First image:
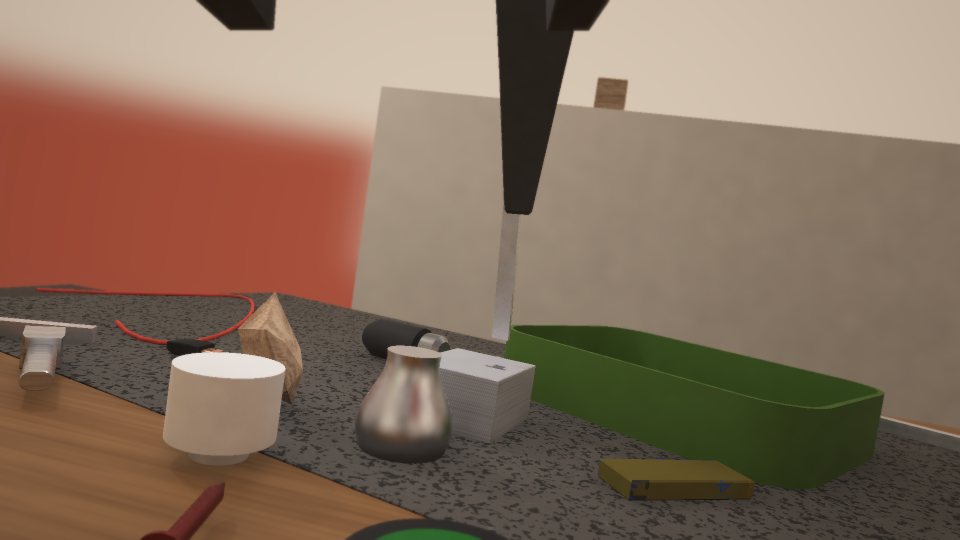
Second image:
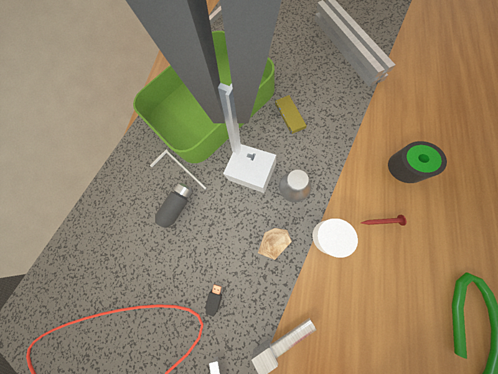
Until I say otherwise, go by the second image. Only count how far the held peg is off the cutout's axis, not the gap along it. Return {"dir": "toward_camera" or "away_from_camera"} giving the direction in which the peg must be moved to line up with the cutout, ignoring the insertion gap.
{"dir": "toward_camera"}
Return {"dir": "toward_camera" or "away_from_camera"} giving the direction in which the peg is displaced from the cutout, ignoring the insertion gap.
{"dir": "away_from_camera"}
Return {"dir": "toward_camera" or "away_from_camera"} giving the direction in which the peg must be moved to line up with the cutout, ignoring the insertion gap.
{"dir": "toward_camera"}
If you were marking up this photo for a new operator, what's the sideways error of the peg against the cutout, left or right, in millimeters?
Left, 12.4 mm
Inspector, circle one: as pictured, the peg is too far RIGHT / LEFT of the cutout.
Left
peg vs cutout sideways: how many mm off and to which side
12.4 mm, left
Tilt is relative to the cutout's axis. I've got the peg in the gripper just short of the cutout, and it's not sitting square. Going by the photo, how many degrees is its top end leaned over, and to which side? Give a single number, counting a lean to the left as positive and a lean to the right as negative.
-7°
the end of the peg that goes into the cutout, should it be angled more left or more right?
right
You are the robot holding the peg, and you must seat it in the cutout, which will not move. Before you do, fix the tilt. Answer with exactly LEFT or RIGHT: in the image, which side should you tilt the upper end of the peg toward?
LEFT
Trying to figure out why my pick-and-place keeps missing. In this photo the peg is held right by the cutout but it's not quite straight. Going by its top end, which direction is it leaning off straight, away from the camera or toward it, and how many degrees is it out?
Toward the camera, 6°
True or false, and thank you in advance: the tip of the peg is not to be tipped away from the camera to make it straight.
True
